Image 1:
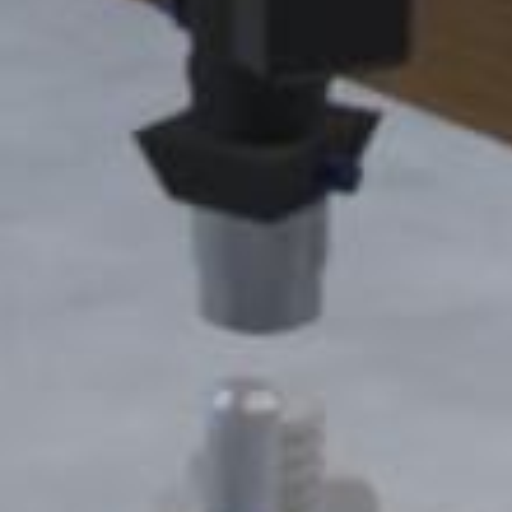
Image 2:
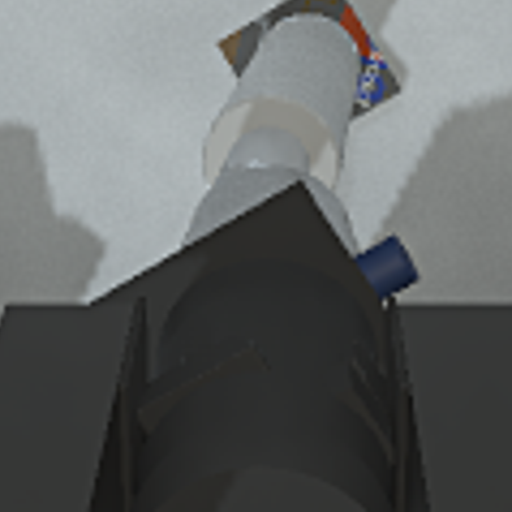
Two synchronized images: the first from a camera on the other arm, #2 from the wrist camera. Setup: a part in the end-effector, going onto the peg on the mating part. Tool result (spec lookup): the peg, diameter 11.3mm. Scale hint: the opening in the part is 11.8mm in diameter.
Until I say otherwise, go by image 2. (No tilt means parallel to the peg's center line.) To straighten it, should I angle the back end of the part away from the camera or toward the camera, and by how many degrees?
Toward the camera, 3.8 degrees
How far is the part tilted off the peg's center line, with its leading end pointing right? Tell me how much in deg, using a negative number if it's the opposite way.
-6.2
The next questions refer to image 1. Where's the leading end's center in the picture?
(260, 308)
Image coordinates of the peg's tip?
(245, 385)
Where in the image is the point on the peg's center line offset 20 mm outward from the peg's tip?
(251, 257)
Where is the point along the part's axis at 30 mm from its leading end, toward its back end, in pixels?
(259, 111)
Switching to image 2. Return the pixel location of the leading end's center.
(270, 241)
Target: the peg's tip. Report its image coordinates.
(252, 211)
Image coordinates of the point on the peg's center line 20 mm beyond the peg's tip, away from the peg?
(232, 262)
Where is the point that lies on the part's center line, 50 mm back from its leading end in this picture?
(263, 482)
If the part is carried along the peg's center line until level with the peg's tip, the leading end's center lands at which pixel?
(281, 209)
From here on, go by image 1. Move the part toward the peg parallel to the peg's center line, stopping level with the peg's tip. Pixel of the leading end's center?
(256, 393)
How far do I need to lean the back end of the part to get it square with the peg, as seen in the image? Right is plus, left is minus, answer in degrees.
3.2°
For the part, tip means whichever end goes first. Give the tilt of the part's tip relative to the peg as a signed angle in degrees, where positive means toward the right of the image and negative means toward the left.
+3.2°
